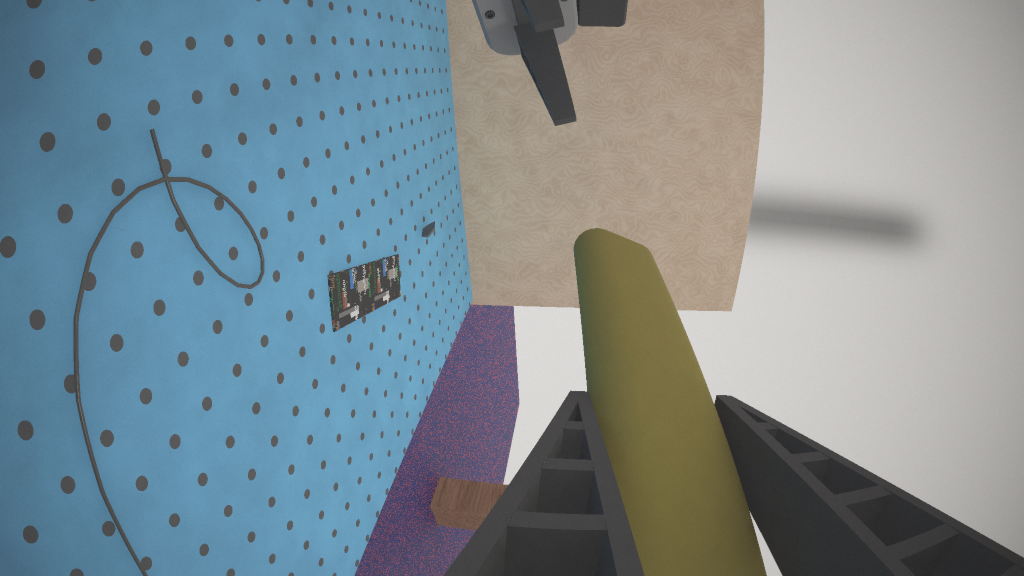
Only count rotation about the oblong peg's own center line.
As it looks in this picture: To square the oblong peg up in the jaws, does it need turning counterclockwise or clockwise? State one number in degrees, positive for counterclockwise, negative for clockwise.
17.5

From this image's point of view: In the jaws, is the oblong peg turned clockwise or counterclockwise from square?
Clockwise

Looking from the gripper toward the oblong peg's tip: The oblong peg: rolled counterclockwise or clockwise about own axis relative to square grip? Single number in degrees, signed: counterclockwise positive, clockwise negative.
-17.5
